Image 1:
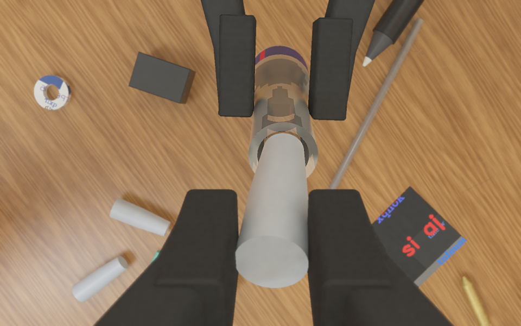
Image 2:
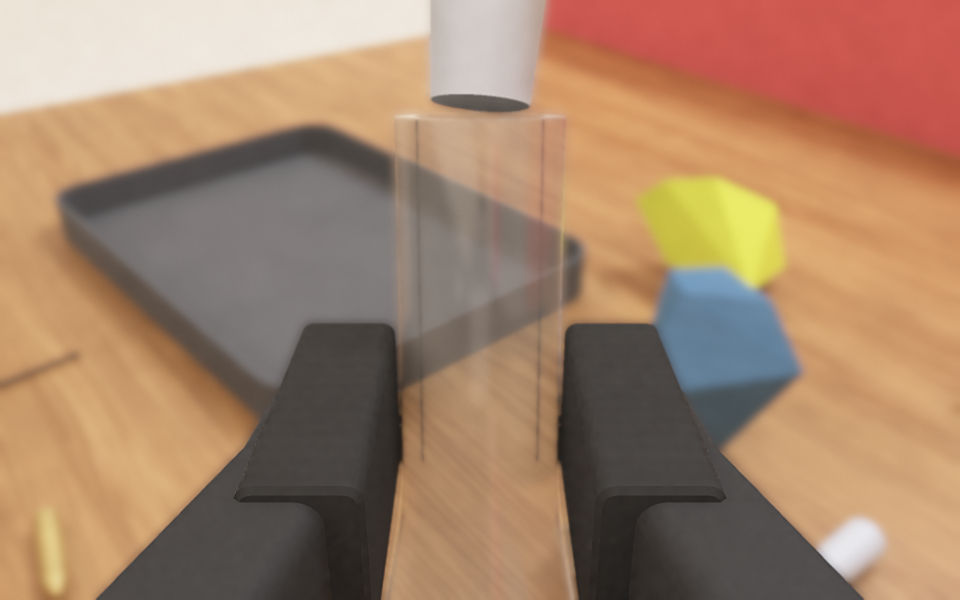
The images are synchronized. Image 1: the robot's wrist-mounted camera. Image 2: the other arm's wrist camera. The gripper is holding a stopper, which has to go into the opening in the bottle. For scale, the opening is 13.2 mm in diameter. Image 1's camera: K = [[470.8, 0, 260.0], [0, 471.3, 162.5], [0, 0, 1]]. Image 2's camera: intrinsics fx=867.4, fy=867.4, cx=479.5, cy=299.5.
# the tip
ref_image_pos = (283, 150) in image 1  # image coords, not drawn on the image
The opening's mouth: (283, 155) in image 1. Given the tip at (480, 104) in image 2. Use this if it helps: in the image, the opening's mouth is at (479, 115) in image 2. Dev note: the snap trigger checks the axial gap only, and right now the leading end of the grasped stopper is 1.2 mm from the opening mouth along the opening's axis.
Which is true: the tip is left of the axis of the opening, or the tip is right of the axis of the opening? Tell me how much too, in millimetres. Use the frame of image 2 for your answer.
0 mm
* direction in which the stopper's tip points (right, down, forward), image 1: [0.10, -0.57, 0.81]
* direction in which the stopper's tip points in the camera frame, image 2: [-0.07, 1.00, 0.05]

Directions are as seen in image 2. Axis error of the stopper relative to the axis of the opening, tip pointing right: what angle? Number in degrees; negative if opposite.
-4

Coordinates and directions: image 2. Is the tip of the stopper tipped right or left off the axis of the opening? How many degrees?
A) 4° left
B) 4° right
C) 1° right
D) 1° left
A
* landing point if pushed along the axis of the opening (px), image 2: (480, 116)
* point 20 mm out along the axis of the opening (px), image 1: (285, 191)
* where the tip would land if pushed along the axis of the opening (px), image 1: (283, 148)

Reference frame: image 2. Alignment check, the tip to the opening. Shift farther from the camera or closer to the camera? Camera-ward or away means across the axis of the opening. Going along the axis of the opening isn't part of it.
farther

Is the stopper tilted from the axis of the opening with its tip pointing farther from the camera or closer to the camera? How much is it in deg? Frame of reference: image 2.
closer, 12°
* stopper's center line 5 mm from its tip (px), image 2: (483, 53)
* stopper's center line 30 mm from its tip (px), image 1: (274, 234)

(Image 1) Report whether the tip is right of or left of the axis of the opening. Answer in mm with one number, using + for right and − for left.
0
